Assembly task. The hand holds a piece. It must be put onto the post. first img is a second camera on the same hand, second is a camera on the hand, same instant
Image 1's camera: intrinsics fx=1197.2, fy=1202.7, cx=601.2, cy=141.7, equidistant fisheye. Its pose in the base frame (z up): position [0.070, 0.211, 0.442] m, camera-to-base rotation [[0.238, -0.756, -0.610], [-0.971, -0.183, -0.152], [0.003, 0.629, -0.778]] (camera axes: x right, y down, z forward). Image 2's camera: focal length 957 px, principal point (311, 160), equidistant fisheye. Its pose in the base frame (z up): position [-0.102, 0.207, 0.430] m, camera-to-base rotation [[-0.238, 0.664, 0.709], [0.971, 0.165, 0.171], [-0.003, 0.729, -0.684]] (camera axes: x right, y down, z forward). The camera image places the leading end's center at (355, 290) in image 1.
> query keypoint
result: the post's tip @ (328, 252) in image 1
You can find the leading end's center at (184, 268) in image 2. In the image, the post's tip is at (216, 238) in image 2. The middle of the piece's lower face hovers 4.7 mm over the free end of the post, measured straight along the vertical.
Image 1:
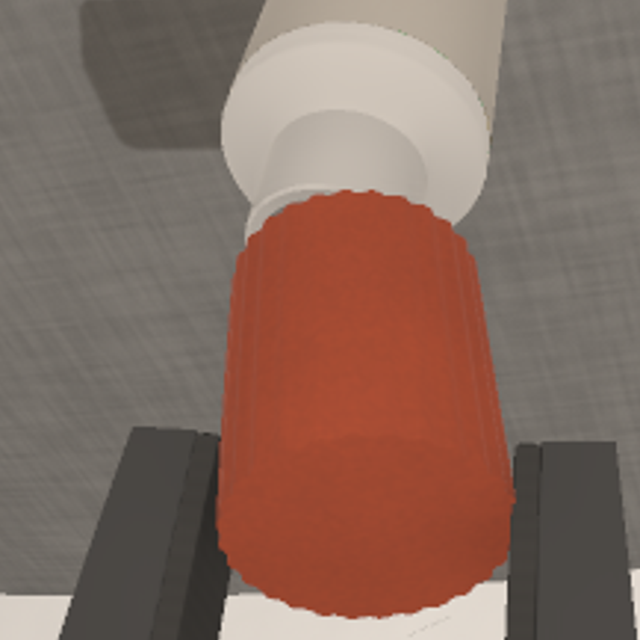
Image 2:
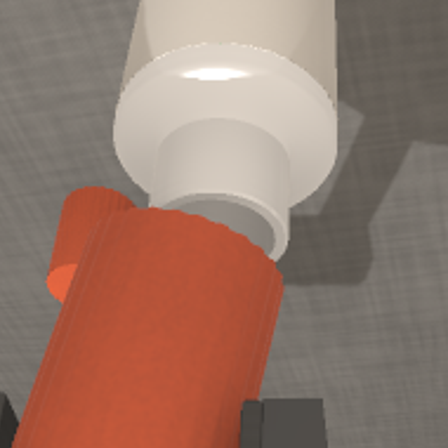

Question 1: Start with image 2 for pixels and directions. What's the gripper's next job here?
Tilt the piece's tail end 10 degrees right and 6 degrees closer to the camera, pivoting on its leading end. Shift the piece 3.4 mm right. Then push it straight on.
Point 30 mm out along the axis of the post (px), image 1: (272, 512)
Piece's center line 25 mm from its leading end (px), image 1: (366, 498)
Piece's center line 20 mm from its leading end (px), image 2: (137, 425)
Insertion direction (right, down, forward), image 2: [0.00, -0.73, 0.68]
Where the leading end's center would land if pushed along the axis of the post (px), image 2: (188, 236)
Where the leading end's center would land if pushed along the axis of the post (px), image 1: (362, 255)
